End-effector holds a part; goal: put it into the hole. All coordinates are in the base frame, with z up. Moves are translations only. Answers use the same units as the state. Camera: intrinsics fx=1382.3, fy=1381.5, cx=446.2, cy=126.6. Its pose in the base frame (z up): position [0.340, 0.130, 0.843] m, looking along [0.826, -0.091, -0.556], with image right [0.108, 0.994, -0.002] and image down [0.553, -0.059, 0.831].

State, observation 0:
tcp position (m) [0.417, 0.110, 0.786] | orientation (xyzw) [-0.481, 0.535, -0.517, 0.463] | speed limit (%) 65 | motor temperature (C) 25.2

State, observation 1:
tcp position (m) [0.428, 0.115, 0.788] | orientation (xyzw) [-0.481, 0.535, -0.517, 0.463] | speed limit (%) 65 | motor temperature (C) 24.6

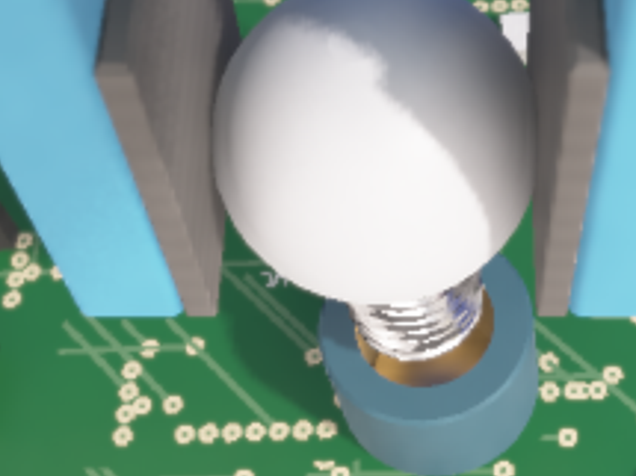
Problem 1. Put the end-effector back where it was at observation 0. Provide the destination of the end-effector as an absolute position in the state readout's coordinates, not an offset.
[0.417, 0.110, 0.786]
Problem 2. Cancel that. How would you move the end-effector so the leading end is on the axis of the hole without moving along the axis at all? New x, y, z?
[0.428, 0.115, 0.788]
